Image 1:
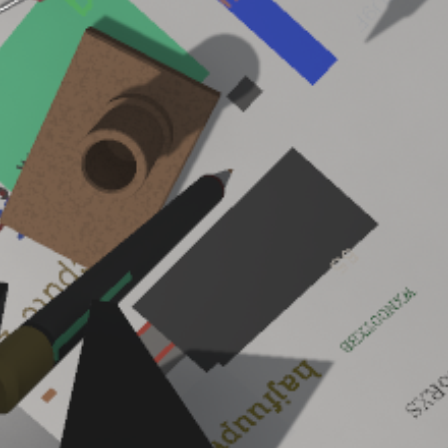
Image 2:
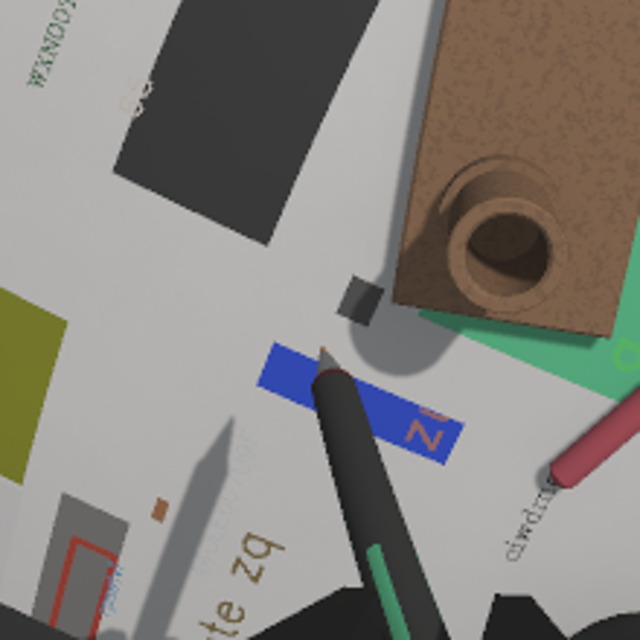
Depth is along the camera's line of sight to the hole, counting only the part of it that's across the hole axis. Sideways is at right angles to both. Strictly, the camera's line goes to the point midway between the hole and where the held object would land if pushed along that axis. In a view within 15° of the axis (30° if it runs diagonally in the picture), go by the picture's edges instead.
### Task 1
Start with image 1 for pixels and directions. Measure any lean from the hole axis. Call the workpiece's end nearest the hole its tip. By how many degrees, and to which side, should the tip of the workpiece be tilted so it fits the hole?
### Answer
13° to the left

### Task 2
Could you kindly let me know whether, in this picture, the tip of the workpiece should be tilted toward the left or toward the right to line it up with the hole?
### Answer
The tip should be tilted toward the left.

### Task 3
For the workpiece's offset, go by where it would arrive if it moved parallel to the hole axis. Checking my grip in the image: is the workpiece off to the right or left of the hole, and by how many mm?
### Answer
Right, 29.1 mm

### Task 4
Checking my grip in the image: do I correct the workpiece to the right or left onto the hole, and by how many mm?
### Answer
Left, 29.1 mm

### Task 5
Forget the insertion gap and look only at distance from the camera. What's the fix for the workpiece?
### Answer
Move it away from the camera.
